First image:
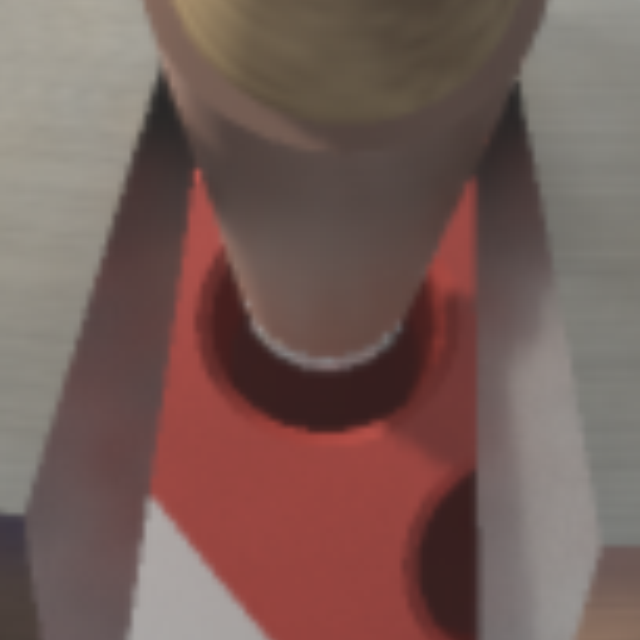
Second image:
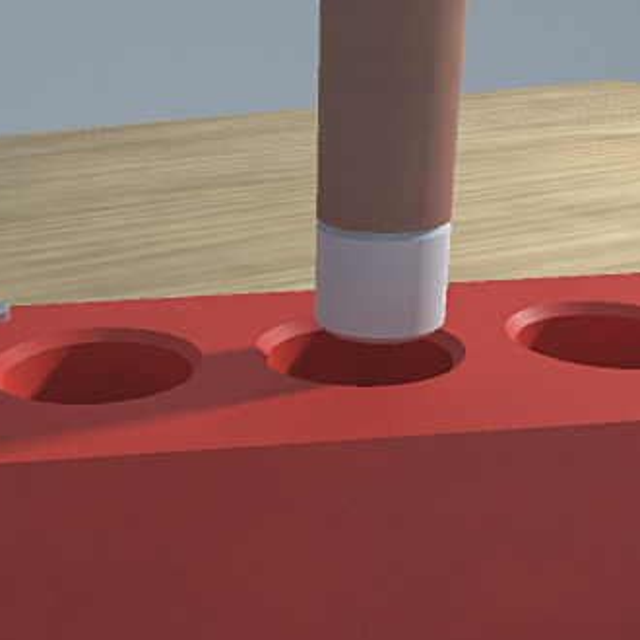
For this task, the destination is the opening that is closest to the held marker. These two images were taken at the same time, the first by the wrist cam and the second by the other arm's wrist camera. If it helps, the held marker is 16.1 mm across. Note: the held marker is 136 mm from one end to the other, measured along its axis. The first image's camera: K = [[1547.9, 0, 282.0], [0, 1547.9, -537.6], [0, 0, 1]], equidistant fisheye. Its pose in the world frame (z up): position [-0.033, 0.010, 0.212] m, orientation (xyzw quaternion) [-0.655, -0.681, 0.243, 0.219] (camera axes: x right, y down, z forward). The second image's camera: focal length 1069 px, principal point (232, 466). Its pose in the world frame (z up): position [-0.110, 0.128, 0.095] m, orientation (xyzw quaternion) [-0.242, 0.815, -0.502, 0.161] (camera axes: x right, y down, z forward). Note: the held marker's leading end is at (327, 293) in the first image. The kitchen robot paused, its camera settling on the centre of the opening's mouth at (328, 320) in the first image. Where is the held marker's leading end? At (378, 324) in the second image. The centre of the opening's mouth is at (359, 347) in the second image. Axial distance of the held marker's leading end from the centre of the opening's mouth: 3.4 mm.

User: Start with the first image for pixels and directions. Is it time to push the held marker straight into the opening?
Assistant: Yes. It's lined up and straight, so guide it straight in.
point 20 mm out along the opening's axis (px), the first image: (329, 296)
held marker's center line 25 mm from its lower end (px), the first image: (329, 256)
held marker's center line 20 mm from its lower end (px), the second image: (385, 162)
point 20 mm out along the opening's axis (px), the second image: (365, 189)
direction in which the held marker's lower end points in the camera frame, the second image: [0.02, 0.90, 0.44]
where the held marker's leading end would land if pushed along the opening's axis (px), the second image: (377, 350)
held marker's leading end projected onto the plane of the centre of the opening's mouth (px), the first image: (327, 297)

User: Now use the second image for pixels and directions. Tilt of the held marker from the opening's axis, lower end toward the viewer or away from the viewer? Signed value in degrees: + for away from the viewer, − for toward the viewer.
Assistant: 0.0
